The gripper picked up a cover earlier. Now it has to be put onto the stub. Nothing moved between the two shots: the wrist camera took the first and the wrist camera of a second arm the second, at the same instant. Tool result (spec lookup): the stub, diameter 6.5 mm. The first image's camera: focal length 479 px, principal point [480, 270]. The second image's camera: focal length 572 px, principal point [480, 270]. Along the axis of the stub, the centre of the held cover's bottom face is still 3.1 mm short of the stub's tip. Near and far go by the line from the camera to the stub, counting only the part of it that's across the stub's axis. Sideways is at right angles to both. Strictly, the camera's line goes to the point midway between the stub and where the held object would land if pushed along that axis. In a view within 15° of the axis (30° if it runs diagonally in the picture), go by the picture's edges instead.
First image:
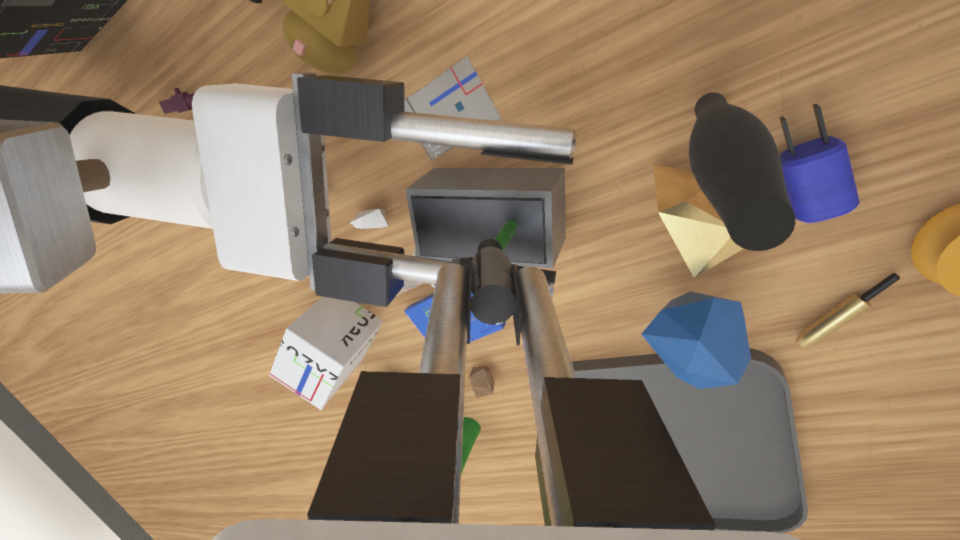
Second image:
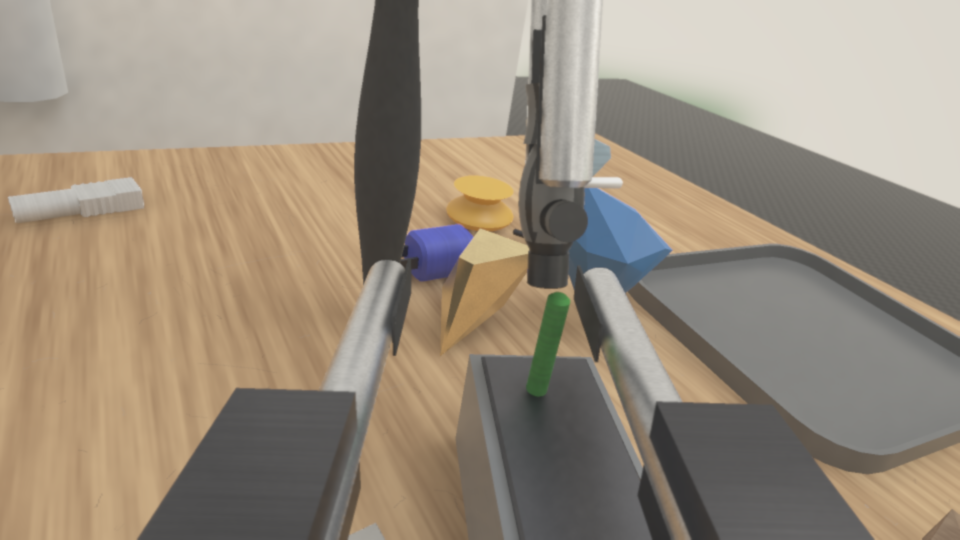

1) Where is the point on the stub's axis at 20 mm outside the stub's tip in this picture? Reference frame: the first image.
[477, 276]
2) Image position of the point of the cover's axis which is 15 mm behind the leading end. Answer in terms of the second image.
[549, 228]
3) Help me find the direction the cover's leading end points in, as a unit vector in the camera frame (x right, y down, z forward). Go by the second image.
[-0.02, 0.98, 0.21]
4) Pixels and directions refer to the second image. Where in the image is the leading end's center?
[547, 284]
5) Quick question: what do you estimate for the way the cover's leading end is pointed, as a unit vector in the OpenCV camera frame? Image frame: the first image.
[0.00, -0.40, 0.91]
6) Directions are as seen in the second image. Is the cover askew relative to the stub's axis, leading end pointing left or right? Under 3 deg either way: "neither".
Right
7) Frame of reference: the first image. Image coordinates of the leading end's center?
[489, 250]
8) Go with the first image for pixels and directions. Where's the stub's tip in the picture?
[491, 255]
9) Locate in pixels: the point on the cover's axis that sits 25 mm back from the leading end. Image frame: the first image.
[491, 273]
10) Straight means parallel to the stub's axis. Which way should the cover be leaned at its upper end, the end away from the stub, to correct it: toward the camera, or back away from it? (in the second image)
Toward the camera
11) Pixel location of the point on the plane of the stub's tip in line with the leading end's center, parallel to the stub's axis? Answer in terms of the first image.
[491, 247]
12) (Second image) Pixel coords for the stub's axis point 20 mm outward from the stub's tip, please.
[576, 230]
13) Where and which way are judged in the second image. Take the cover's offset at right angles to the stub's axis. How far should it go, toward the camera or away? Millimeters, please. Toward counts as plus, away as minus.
-1 mm
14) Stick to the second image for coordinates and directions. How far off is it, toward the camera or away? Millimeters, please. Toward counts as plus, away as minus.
+1 mm
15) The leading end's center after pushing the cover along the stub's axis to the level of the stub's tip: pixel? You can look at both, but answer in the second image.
[544, 294]
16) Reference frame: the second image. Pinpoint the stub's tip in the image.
[559, 295]
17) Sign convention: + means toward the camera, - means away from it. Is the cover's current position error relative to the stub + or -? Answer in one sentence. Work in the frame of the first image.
The error is +.
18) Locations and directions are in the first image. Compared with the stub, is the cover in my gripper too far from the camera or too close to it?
It's too close to the camera.
